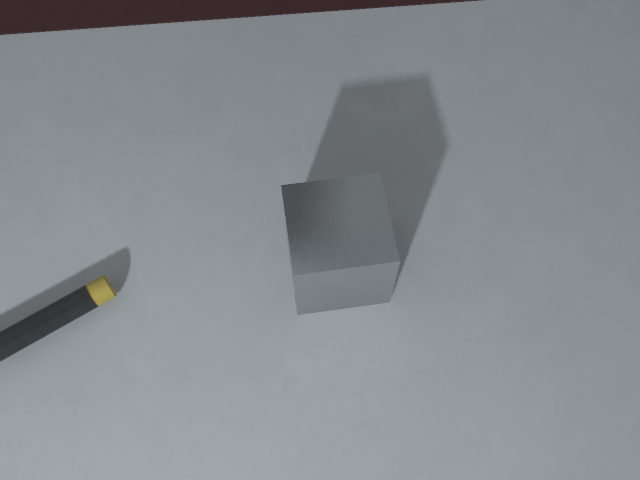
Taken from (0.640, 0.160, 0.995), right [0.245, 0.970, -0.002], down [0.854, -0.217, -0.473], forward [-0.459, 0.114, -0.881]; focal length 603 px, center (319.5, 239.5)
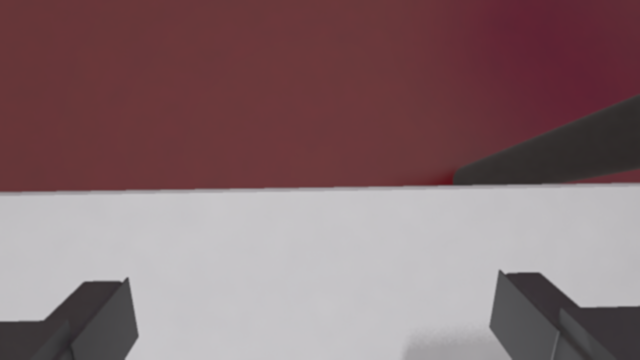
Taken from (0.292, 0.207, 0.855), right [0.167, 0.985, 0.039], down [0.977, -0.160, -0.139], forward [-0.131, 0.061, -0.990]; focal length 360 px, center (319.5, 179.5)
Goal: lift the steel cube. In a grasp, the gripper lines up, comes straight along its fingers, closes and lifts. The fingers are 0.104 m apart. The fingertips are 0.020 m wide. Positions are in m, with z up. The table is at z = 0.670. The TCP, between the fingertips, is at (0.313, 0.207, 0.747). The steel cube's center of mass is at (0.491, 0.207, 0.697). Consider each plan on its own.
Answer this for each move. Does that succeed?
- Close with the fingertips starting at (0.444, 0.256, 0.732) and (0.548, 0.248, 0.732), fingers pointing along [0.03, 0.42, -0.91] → No.
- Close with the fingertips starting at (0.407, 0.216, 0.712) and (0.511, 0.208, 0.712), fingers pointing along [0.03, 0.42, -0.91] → No.
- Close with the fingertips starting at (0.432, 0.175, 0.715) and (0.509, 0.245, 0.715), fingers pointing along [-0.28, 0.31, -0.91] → No.
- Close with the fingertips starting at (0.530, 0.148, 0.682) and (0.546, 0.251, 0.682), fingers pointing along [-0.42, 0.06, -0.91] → No.
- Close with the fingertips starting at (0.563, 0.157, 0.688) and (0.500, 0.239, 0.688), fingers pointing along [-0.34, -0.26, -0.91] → No.
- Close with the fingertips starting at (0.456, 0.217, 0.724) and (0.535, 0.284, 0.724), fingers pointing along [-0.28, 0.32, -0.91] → No.
